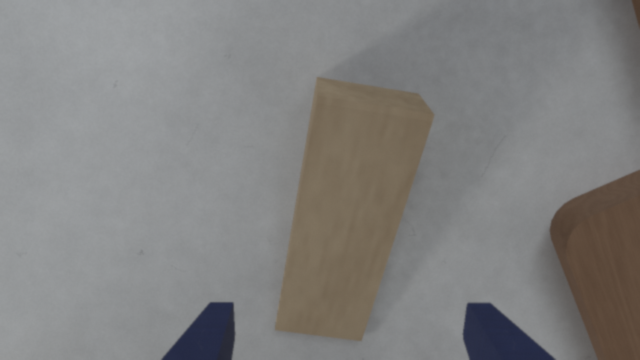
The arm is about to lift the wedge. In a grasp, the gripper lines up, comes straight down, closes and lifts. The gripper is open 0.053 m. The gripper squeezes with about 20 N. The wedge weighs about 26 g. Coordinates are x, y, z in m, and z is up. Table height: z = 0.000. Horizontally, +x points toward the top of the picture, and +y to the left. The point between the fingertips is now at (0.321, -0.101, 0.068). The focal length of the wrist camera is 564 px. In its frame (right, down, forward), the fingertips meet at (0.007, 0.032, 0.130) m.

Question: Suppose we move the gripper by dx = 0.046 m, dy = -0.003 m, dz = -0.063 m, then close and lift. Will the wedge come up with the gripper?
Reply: No
